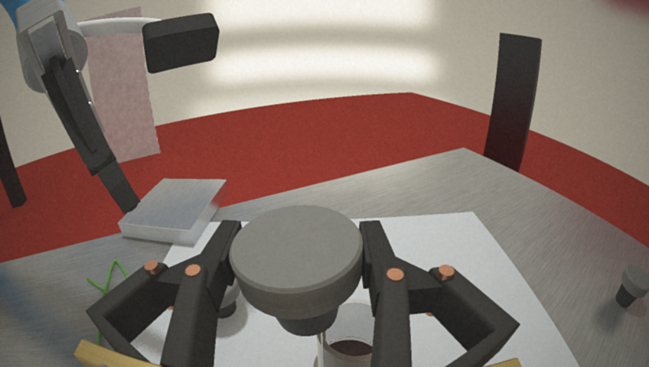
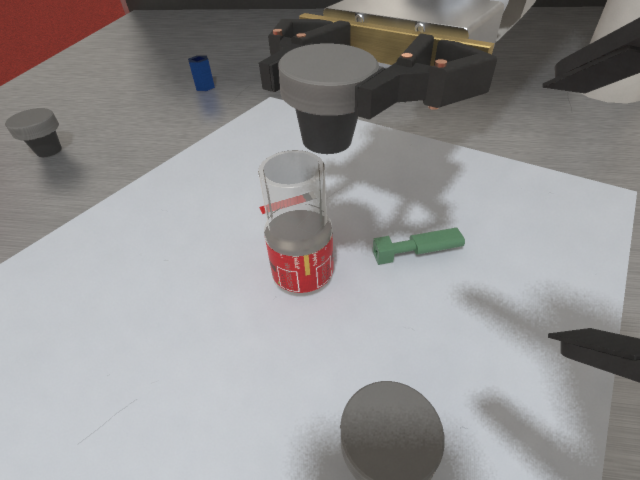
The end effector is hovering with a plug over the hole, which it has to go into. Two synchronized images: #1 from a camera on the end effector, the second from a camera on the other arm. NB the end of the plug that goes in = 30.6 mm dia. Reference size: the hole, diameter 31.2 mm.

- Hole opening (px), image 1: [355, 327]
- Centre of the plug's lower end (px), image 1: [307, 311]
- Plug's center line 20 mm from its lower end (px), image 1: [301, 278]
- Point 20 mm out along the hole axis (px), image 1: [358, 302]
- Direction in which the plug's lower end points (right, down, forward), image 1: [0.07, 0.88, 0.47]
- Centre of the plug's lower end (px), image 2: [327, 140]
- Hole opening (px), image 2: [291, 167]
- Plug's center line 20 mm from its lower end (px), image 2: [327, 102]
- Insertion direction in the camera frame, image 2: [0.04, 0.71, 0.70]
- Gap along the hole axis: 21 mm
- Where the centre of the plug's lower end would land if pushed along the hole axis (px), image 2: [328, 174]
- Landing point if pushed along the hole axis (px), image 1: [309, 337]

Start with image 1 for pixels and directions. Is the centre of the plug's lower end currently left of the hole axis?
Yes

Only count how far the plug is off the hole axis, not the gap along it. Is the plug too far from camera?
No

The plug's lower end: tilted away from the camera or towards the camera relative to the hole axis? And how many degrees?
0°

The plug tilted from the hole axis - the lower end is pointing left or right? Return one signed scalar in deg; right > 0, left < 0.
+3

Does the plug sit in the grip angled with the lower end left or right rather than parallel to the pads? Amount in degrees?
3° right
